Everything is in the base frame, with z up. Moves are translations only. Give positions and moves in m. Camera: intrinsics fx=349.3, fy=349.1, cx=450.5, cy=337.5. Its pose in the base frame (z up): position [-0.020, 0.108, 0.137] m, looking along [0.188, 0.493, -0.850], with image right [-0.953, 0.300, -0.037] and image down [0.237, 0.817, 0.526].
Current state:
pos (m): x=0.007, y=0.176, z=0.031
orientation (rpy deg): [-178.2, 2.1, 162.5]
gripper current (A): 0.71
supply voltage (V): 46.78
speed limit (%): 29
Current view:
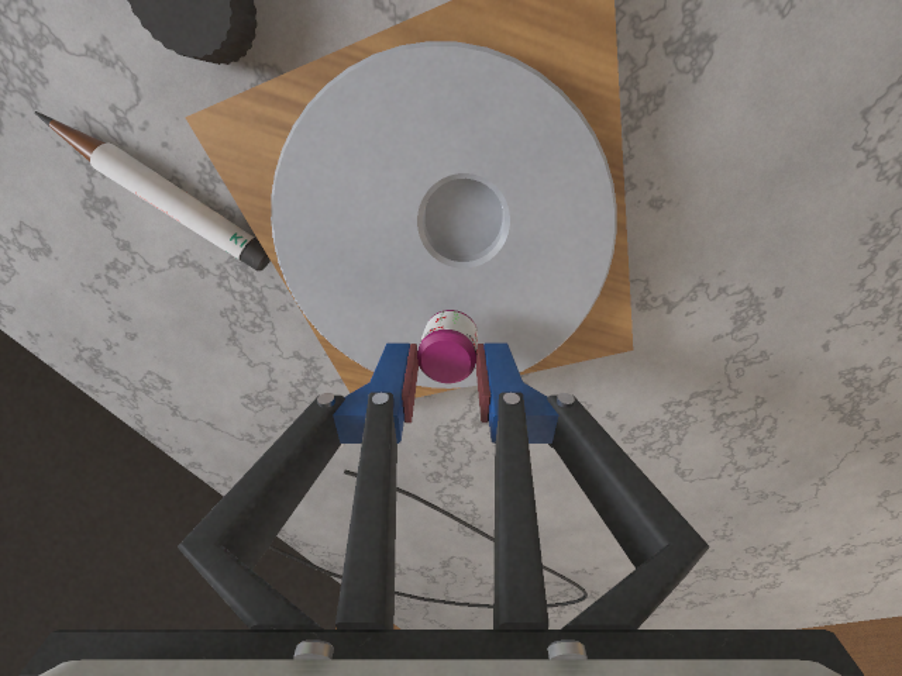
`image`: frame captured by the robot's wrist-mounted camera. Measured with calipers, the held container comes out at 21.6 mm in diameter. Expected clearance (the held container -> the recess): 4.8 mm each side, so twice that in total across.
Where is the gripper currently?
x=0.007, y=0.176, z=0.031

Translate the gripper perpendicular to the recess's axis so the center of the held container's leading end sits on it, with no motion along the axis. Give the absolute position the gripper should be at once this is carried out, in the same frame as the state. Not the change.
x=-0.009, y=0.138, z=0.031
